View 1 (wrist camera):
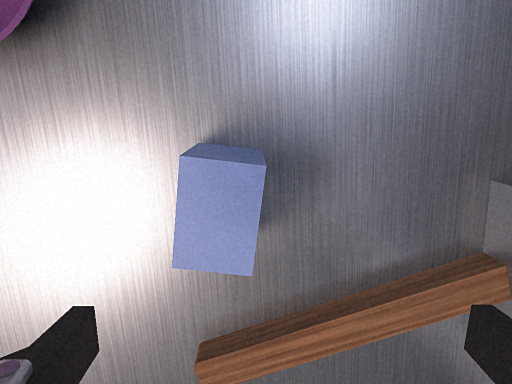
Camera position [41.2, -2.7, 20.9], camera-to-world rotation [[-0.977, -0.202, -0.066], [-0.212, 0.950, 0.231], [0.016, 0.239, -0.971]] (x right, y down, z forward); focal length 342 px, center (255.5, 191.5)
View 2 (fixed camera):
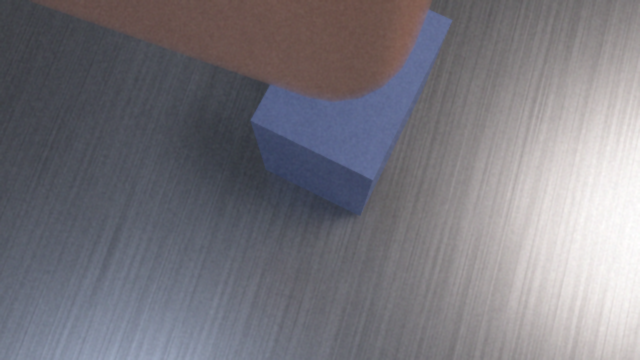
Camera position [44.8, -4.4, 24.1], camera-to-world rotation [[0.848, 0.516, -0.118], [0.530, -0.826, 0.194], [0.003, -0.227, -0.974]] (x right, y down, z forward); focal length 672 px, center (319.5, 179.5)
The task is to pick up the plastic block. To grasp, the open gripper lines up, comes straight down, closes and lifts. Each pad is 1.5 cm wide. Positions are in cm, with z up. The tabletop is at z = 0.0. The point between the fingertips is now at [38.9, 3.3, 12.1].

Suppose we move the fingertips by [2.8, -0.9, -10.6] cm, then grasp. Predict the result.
It's held firmly, and lifts cleanly.

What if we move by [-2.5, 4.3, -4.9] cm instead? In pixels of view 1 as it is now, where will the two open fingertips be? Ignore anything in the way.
[188, 350] and [420, 349]

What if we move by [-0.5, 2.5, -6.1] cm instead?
[156, 296] and [381, 295]
